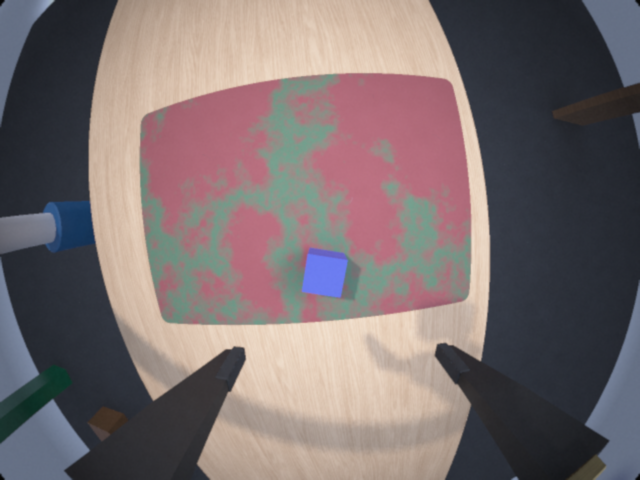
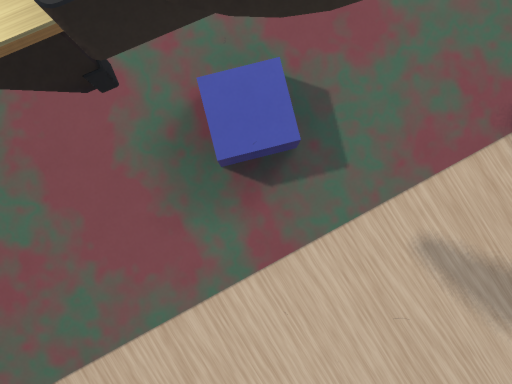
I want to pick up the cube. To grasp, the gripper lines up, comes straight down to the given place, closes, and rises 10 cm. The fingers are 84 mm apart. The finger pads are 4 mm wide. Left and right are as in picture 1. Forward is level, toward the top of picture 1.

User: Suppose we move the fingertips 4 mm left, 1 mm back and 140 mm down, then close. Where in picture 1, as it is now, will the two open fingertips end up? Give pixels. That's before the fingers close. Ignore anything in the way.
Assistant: (283, 272) and (370, 273)

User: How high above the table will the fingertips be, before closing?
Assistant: 35 mm

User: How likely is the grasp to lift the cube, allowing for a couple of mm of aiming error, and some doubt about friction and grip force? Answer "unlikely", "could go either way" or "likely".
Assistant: could go either way
